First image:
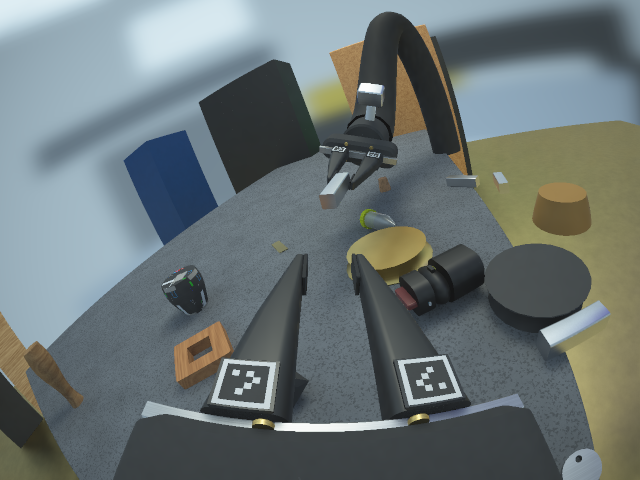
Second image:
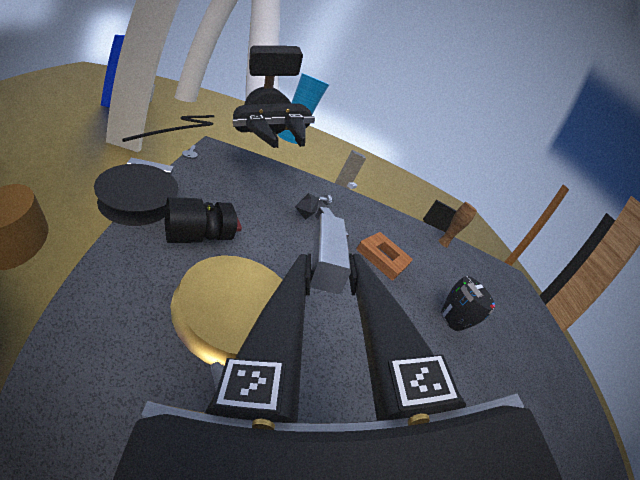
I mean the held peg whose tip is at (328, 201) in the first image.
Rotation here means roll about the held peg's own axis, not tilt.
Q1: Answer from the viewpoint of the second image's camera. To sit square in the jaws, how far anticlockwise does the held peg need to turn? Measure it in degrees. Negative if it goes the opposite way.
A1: +17
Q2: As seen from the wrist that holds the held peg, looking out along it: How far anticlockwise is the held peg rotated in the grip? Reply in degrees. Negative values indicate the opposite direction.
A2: -17
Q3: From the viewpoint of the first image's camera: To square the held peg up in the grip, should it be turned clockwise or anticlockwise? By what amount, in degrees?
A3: clockwise, 17°
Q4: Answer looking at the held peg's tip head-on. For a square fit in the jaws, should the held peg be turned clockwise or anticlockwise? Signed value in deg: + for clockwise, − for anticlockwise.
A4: +17
